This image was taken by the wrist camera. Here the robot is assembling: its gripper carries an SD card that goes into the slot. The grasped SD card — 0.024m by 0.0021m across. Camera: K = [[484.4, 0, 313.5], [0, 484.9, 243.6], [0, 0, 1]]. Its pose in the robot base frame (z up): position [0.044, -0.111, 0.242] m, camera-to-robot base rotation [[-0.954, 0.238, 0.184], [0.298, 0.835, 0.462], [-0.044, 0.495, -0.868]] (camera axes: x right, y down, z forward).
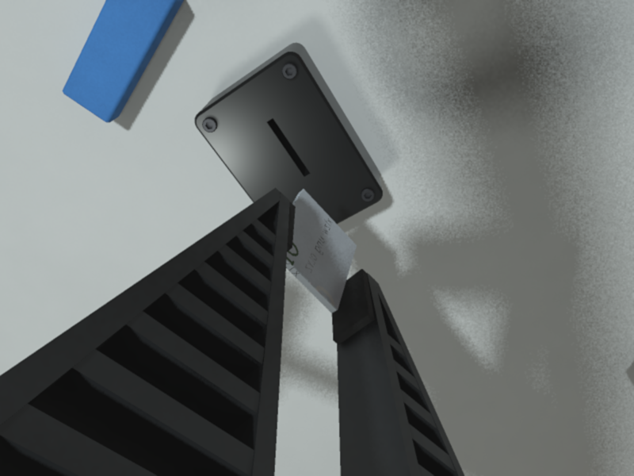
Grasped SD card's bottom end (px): (328, 219)
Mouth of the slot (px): (289, 148)
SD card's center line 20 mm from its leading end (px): (313, 254)
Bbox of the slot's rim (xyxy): [266, 117, 310, 177]
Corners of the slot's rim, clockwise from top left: (266, 122), (272, 117), (310, 173), (304, 177)
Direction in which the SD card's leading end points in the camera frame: [0.23, -0.51, 0.83]
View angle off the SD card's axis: 31°
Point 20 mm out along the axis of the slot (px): (283, 167)
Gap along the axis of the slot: 40.6 mm
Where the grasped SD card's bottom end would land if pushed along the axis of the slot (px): (330, 170)
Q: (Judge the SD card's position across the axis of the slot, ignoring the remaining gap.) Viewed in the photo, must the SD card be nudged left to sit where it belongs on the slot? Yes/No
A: Yes
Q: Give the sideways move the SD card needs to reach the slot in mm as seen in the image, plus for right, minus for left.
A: -16.4 mm
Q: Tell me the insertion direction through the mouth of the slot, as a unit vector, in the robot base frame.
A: [0.00, 0.00, -1.00]
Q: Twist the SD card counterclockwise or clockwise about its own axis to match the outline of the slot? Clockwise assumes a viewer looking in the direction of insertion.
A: Clockwise
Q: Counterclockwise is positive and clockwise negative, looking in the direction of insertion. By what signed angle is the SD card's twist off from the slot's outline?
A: +11°
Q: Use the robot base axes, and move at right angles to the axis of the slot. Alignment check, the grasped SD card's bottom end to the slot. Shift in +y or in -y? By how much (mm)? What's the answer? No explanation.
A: 12.5 mm -y
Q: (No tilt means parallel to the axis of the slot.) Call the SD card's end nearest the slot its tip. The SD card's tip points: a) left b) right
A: b
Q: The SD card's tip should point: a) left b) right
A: a
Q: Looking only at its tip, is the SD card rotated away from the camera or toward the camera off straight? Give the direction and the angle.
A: Toward the camera, 4°
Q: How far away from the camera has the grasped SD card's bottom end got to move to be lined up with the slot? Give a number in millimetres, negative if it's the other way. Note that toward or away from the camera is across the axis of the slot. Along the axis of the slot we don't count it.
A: -6.0
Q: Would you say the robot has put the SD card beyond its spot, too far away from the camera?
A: Yes
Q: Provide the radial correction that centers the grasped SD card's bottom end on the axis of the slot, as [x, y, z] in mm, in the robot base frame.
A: [12.2, -12.5, 0.0]
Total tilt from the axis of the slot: 11°
